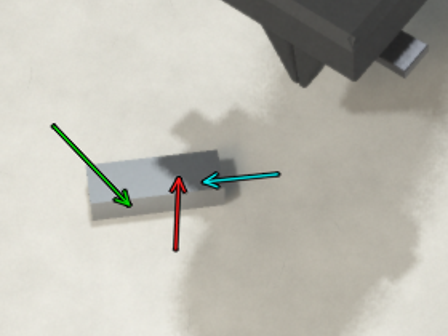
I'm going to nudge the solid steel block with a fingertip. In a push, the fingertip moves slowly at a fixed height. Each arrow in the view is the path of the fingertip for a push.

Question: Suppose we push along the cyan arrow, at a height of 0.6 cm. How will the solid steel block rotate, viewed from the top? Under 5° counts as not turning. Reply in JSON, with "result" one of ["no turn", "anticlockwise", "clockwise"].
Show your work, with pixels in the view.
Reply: The push goes from (277, 174) to (204, 181).
In the view, it goes mostly left.
The center of mass is at (155, 185).
The push's line passes through the center of mass.
Pushing left, through the center of mass, slides it with almost no turn.
Answer: {"result": "no turn"}
